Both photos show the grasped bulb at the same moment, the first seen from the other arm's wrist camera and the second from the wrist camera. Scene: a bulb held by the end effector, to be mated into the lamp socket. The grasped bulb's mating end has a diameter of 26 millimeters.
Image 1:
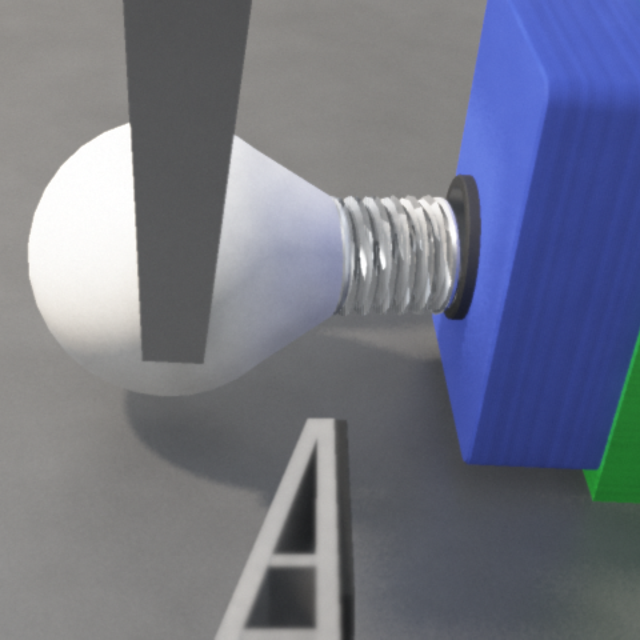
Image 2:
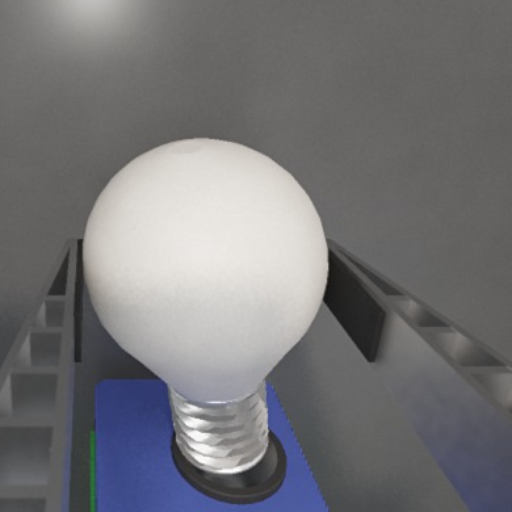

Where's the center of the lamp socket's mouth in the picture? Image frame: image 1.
(452, 247)
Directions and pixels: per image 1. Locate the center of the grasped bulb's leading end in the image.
(441, 255)
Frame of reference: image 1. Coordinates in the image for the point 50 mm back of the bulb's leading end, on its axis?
(213, 257)
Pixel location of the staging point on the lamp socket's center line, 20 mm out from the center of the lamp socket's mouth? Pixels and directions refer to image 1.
(360, 241)
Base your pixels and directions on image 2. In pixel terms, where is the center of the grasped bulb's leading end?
(221, 437)
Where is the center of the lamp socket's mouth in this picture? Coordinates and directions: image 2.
(228, 447)
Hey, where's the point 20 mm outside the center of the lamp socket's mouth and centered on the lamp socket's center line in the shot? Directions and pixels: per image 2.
(234, 390)
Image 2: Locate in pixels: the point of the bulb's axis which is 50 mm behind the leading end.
(203, 288)
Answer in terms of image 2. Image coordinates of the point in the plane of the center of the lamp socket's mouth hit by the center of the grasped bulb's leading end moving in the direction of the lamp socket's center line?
(221, 444)
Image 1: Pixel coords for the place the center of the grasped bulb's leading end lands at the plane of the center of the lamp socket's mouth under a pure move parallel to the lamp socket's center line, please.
(452, 255)
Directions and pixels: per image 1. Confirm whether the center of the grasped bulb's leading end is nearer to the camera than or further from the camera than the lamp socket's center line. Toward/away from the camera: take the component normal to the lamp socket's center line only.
nearer
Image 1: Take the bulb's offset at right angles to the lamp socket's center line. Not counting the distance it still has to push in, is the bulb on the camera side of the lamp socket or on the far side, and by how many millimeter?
On the camera side, 0.8 mm.
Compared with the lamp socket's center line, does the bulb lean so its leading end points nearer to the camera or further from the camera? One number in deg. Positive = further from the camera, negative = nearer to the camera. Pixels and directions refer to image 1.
10
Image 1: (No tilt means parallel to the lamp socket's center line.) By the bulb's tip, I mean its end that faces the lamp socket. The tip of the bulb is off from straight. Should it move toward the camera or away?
toward
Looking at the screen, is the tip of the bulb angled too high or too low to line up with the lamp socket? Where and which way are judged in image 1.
Too high
